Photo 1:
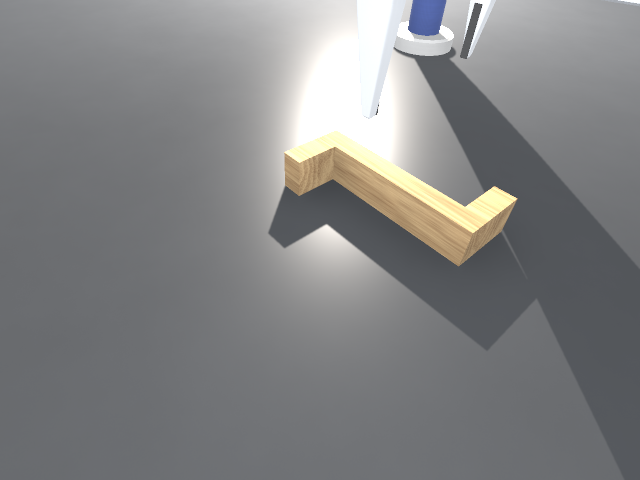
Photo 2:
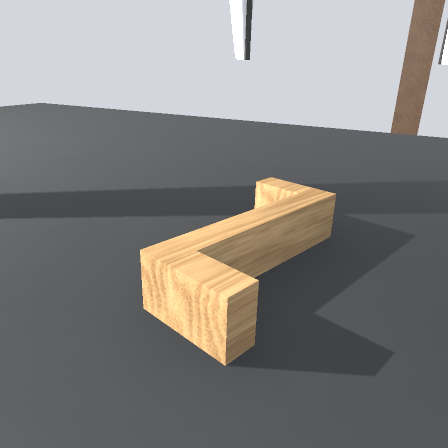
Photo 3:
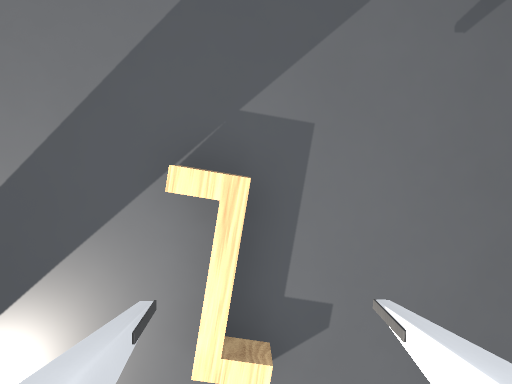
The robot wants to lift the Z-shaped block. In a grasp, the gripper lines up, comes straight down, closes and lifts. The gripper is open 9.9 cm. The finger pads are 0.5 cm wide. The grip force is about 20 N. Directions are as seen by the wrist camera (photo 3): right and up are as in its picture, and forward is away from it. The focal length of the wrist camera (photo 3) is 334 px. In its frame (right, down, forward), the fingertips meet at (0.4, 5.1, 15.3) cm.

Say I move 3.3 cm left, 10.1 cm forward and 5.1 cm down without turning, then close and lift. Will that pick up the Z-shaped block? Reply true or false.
true

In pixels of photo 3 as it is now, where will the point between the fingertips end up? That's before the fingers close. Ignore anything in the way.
(218, 326)

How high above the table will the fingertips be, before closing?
2.0 cm
